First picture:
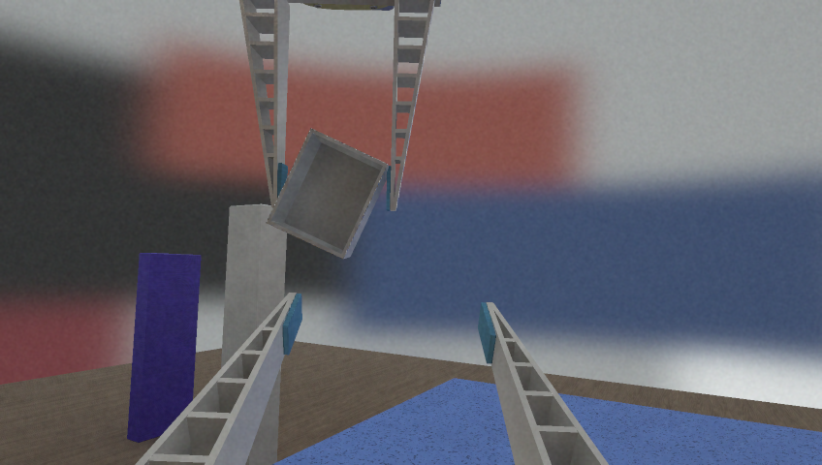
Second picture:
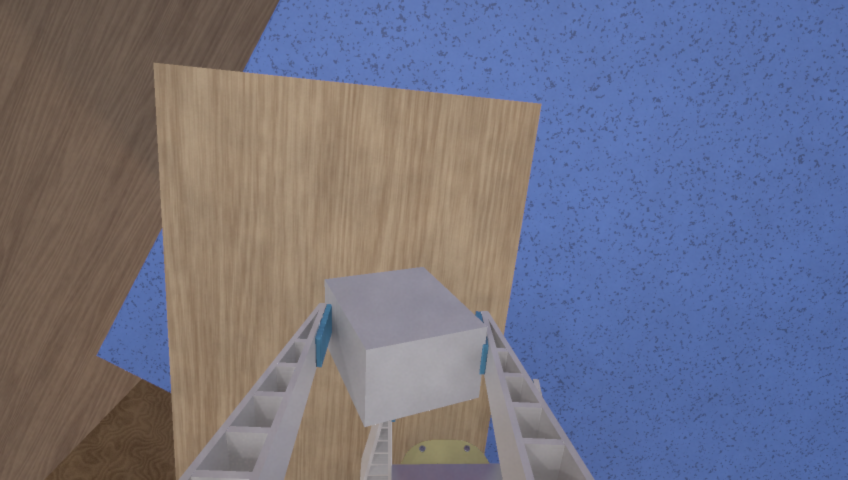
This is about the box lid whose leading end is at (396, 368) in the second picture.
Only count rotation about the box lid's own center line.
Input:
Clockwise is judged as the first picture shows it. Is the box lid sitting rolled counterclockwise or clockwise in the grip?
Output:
clockwise

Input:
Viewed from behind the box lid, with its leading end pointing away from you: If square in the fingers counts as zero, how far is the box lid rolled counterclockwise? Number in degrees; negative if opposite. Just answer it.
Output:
23.7

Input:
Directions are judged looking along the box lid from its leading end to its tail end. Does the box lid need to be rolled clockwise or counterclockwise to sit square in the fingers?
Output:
counterclockwise
